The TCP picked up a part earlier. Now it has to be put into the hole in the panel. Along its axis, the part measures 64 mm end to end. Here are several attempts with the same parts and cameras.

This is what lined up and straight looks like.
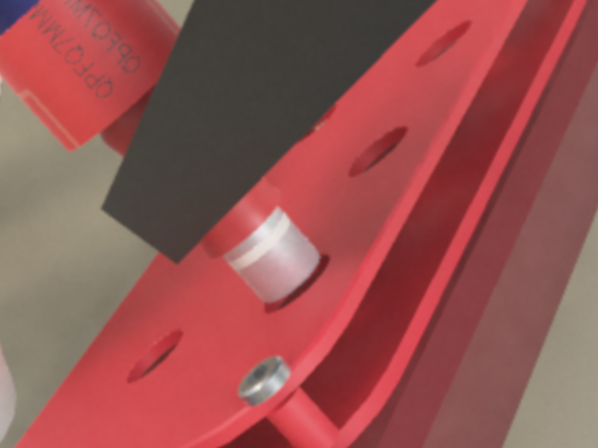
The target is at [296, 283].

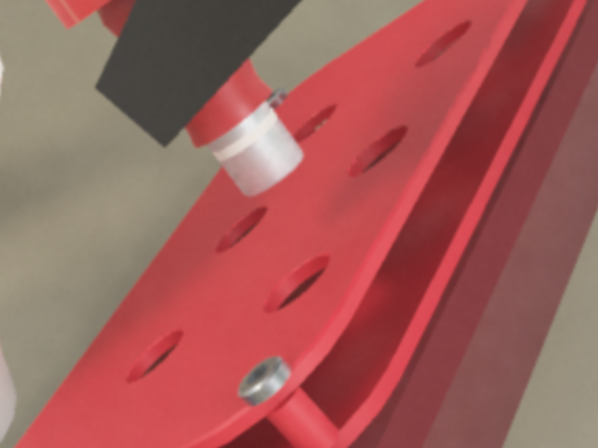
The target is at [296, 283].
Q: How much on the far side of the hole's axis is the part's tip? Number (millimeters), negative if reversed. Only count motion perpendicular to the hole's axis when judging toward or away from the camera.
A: 7.7
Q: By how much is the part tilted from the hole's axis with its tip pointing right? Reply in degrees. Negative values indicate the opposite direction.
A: -5
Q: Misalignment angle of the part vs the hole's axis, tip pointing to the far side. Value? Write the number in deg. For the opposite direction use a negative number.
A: 0
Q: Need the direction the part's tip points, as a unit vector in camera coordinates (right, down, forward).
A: [0.60, 0.77, 0.22]
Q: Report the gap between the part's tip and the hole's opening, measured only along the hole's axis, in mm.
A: 10.8 mm

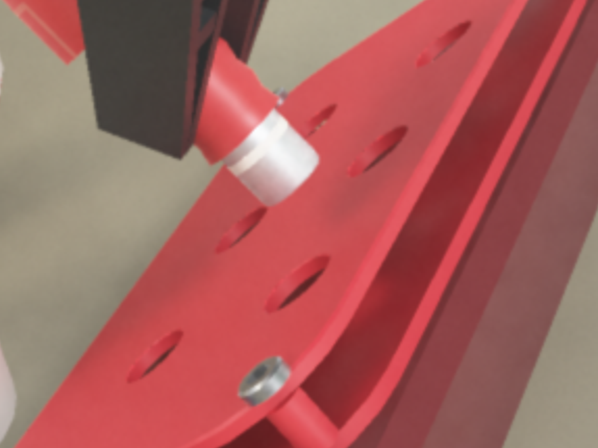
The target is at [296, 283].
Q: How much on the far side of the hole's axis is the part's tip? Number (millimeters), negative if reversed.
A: 6.0
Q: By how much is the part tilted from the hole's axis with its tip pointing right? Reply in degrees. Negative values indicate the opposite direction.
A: 3
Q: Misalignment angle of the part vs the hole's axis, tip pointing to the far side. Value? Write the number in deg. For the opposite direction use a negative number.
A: -2
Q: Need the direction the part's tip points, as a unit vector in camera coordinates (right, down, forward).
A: [0.70, 0.69, 0.18]
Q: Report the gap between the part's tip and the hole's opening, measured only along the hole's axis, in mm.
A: 8.8 mm

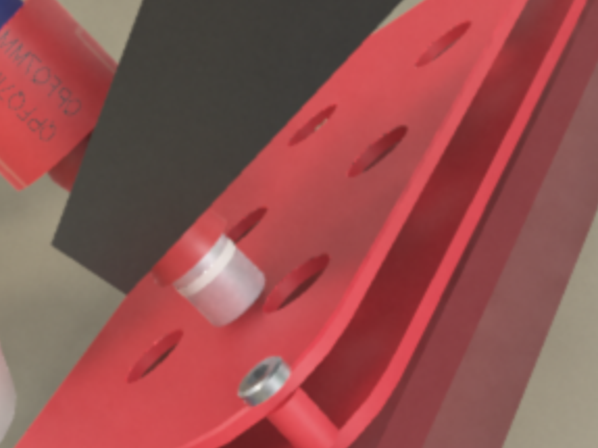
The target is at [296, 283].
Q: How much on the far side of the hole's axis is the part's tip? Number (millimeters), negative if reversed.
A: 5.9
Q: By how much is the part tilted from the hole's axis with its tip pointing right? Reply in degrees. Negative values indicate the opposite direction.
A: 2
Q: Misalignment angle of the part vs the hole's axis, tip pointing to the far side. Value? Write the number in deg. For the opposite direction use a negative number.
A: 1
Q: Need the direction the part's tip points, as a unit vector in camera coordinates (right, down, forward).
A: [0.69, 0.68, 0.23]
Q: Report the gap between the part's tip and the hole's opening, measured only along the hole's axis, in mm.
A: 1.5 mm

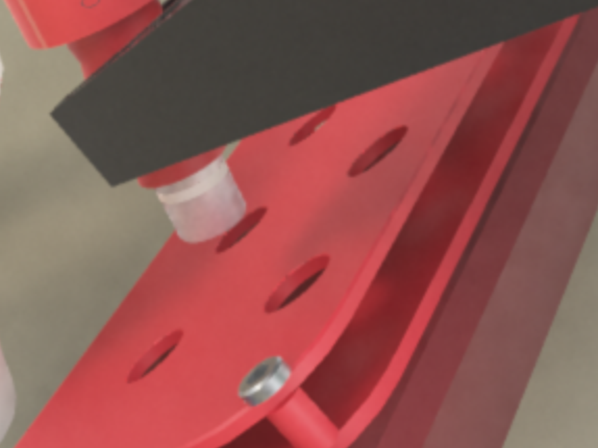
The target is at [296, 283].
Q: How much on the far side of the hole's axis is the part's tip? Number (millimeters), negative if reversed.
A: 2.6
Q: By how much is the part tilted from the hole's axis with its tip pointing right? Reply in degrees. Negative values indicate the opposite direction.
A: -14
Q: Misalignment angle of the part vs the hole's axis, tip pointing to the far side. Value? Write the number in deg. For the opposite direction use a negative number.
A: 11
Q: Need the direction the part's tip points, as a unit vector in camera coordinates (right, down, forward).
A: [0.44, 0.81, 0.40]
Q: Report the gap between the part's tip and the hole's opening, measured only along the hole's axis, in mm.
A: 12.6 mm

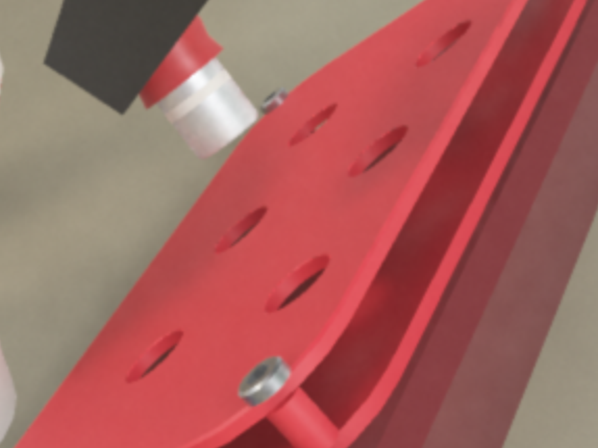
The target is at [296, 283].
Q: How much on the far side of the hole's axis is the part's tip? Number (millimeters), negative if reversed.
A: 3.4
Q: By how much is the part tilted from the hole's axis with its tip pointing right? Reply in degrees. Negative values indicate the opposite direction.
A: -4
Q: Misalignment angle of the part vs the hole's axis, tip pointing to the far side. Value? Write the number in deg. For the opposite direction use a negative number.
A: -4
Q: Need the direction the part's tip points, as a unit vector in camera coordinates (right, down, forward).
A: [0.62, 0.77, 0.15]
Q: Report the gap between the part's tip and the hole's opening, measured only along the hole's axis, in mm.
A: 19.3 mm

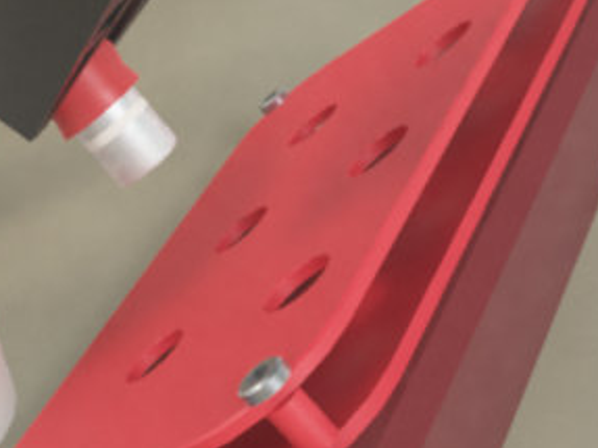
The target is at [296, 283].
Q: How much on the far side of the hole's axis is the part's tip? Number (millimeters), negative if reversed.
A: 3.8
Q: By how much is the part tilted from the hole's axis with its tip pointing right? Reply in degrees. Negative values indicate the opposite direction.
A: -1
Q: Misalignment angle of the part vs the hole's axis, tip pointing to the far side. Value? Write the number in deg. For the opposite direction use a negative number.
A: 0
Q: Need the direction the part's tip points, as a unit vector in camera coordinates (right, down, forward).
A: [0.65, 0.73, 0.22]
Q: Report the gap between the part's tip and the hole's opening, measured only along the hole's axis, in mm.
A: 23.6 mm

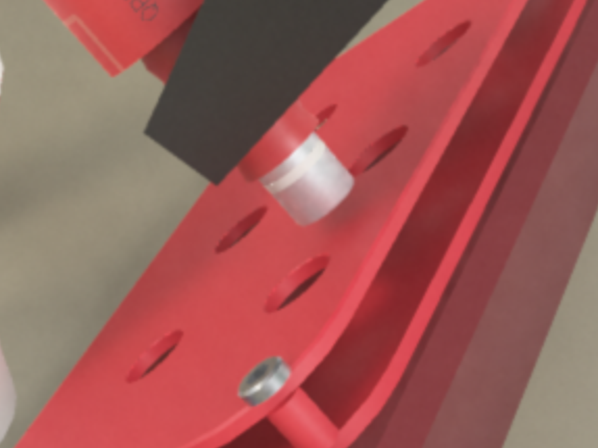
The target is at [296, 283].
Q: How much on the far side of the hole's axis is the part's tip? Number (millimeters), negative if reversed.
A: 8.0
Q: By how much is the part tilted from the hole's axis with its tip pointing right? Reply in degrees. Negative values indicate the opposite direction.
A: 0
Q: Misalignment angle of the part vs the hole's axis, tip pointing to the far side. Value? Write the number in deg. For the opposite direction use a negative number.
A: 0
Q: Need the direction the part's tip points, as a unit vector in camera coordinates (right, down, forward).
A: [0.66, 0.72, 0.22]
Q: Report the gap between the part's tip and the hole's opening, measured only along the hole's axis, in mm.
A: 3.3 mm
